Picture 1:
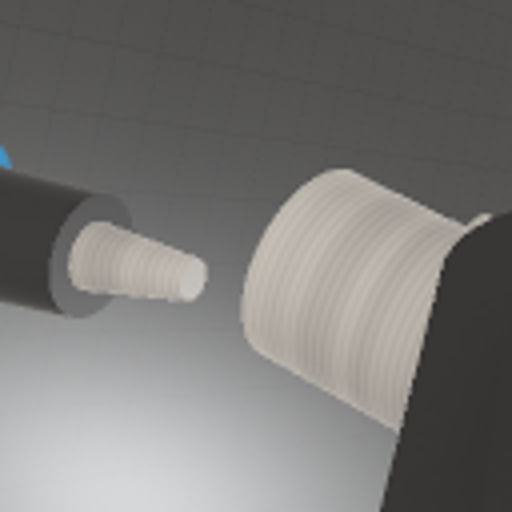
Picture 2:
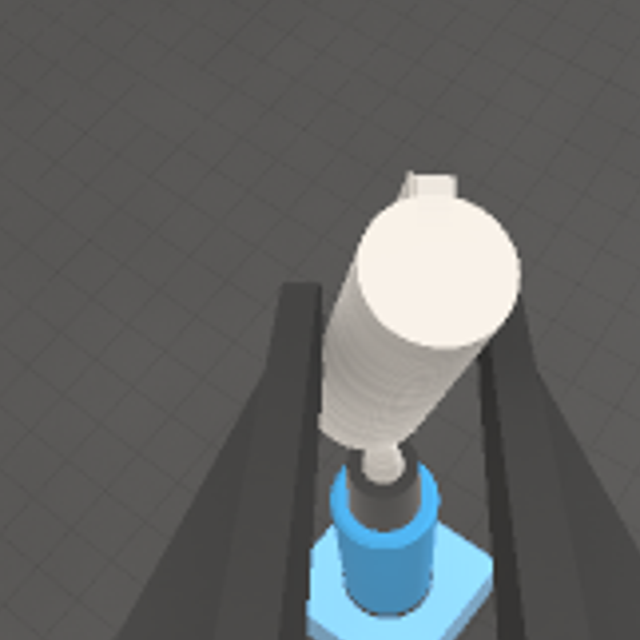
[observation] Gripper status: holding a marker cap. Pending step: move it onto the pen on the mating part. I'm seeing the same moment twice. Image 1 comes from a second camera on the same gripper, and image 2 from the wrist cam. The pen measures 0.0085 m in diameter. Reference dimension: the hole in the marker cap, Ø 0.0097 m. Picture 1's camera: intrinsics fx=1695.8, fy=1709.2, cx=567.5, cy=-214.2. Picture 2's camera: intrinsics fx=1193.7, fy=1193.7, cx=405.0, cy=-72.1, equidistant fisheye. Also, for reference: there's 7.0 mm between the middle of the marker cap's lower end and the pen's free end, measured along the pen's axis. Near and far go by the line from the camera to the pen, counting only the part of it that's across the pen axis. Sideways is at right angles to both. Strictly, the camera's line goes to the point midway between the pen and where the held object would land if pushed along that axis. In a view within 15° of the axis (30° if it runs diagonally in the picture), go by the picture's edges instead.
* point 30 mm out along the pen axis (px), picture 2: [376, 309]
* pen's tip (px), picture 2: [382, 439]
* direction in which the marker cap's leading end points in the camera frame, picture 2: [-0.18, 0.60, 0.78]
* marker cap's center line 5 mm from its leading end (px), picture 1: [370, 294]
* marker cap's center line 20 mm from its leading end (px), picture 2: [403, 331]
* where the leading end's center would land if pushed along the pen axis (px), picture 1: [212, 239]
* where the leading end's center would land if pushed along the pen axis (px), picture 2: [368, 418]
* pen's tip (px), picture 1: [193, 279]
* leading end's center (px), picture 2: [366, 393]
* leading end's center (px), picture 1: [305, 260]
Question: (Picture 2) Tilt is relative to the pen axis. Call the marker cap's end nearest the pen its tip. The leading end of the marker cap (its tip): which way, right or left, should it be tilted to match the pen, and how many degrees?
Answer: Right, 9°
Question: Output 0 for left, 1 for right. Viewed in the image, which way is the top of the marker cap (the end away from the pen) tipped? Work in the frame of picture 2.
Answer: 1
